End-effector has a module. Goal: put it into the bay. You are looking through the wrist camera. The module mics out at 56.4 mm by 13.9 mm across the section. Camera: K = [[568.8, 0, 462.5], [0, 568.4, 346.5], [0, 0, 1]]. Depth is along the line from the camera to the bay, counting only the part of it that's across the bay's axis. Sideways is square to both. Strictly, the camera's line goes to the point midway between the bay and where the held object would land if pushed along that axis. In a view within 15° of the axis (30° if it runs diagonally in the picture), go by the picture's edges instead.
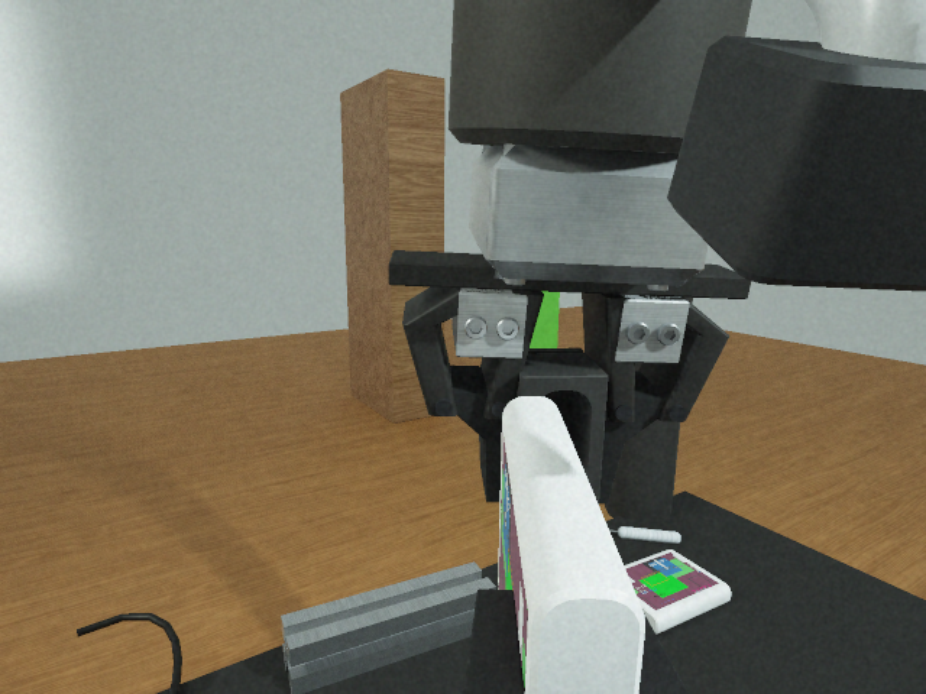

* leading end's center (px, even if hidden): [527, 501]
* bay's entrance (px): [559, 491]
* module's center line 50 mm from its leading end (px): [556, 655]
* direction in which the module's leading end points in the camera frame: [0.01, -0.25, 0.97]
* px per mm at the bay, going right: 3.7
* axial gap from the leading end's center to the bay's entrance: 9.6 mm
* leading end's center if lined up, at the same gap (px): [568, 510]
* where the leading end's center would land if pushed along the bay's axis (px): [521, 482]
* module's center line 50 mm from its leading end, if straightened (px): [578, 655]
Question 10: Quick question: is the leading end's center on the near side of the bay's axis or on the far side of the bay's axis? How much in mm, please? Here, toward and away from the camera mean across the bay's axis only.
near side, 6.5 mm
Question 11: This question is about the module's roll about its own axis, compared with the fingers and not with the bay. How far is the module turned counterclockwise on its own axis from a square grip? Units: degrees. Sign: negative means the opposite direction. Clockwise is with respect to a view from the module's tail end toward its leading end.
0
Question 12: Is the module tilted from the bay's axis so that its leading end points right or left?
right
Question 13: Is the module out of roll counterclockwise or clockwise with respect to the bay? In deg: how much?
0°
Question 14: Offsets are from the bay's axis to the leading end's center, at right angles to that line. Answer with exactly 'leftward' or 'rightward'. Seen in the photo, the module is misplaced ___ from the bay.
leftward
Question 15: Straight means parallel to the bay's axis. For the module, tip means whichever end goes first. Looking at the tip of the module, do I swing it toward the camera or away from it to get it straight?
Toward
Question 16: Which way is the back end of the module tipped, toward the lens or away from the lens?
Toward the lens
